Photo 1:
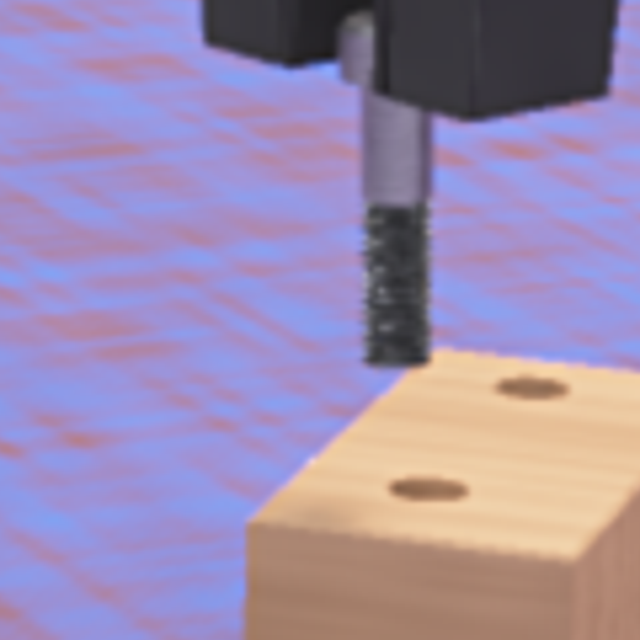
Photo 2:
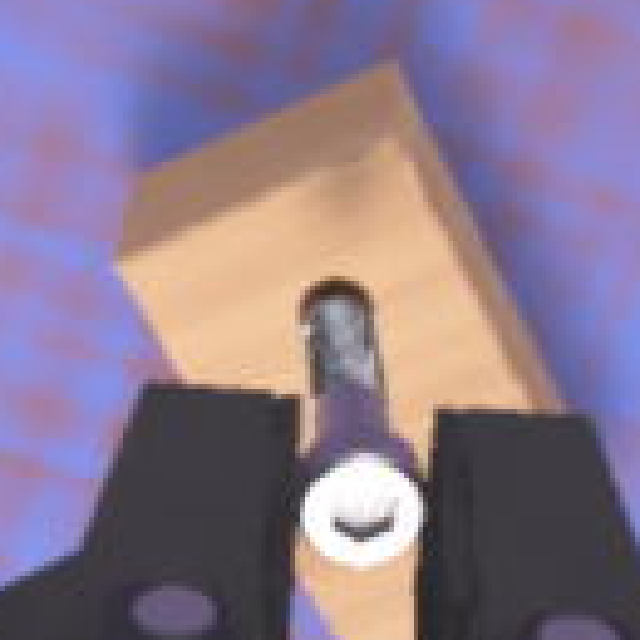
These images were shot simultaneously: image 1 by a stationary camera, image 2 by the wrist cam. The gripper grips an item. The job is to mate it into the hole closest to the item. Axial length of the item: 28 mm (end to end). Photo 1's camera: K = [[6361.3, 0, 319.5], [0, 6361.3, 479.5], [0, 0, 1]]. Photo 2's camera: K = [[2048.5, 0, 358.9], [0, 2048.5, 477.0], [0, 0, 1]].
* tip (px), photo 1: (397, 364)
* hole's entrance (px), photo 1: (429, 489)
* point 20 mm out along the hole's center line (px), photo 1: (438, 252)
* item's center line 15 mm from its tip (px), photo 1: (397, 181)
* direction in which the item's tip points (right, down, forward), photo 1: [0.00, 0.97, 0.25]
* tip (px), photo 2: (340, 329)
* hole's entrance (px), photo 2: (336, 311)
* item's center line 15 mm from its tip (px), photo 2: (351, 421)
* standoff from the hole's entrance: 11.3 mm
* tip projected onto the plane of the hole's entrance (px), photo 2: (341, 270)
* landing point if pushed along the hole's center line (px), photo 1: (391, 498)

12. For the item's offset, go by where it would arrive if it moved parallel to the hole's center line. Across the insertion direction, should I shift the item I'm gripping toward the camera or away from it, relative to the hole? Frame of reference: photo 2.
I should shift it away from the camera.

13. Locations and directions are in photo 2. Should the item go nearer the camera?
No

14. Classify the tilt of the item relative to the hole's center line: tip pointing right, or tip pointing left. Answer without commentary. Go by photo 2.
left

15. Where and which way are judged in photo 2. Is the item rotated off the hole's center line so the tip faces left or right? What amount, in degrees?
left, 4°
